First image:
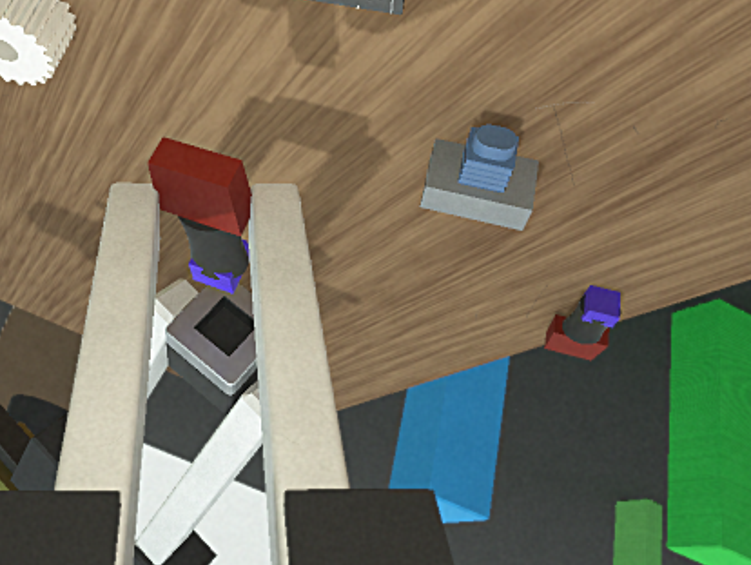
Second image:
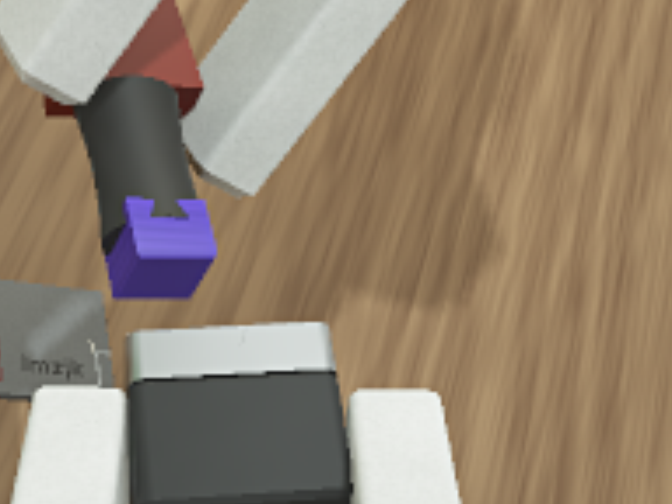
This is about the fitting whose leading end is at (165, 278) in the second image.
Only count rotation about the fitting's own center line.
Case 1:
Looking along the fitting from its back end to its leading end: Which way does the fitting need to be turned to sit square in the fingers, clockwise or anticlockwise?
anticlockwise
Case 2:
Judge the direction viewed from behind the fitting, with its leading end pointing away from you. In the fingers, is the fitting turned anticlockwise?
no
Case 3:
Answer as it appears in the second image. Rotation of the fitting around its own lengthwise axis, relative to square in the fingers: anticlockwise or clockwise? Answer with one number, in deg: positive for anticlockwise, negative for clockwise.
25
